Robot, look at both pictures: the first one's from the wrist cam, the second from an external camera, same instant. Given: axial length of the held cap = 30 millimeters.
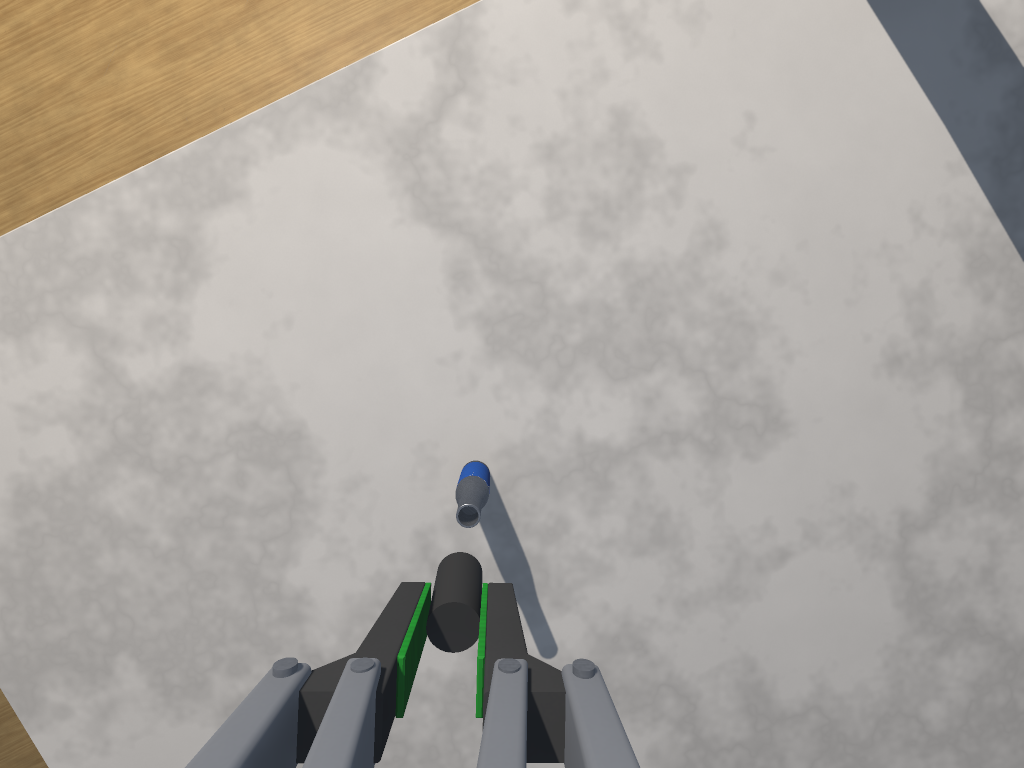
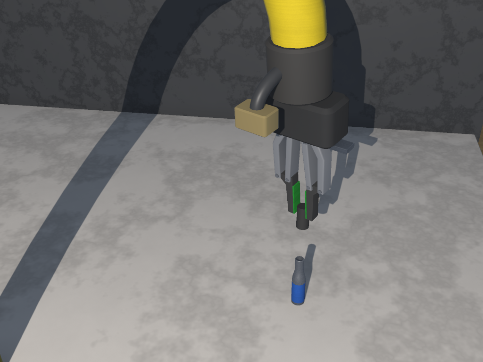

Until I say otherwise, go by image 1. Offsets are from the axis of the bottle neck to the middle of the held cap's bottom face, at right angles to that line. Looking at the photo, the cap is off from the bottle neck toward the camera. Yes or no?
No
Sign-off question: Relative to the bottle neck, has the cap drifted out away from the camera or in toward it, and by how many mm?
Out away from the camera, 2.9 mm
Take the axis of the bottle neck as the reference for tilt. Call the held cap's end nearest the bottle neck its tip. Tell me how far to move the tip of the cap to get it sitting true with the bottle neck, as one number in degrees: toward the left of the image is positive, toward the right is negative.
-2°
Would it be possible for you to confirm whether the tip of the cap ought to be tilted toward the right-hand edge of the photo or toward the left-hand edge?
It ought to be tilted toward the right-hand edge.
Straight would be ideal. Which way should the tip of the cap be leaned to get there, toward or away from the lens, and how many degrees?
Away from the lens, 4°
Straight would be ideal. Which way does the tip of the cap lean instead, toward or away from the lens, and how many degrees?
Toward the lens, 4°
